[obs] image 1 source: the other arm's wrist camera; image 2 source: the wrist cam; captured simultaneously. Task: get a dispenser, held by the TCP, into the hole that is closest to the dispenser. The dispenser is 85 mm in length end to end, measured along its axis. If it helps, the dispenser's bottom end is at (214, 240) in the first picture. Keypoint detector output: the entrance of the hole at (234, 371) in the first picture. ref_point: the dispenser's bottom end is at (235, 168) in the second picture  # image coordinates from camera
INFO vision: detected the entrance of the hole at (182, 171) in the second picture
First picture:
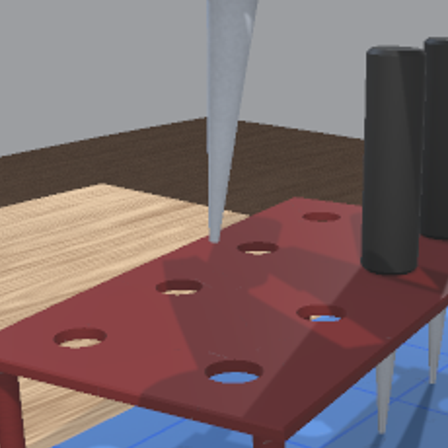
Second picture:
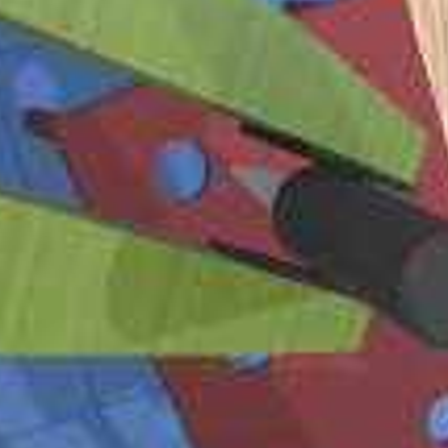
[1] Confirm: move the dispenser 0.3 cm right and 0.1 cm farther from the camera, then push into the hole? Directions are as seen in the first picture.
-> Not yet. Swing the dispenser's rear end 5 degrees left and 4 degrees farther from the camera, pivoting on its tip. Then make that move, and slide it straight in.

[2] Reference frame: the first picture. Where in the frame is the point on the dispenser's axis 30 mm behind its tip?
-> (228, 47)

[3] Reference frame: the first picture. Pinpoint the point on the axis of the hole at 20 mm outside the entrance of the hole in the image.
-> (232, 252)

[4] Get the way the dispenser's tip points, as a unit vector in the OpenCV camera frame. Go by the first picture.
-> [-0.09, 0.89, 0.45]

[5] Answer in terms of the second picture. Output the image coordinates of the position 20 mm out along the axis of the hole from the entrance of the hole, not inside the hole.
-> (225, 186)

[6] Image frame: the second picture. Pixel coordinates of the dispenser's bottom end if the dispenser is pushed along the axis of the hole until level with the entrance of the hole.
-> (187, 153)

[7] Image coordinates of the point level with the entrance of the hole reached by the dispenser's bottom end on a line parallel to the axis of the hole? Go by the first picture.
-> (216, 373)

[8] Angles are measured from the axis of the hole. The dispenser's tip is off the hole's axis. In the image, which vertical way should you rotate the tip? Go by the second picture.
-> Down

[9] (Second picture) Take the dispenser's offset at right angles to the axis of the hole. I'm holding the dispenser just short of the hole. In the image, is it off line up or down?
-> up

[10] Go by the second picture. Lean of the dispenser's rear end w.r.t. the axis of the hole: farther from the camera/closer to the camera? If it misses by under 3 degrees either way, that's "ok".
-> closer
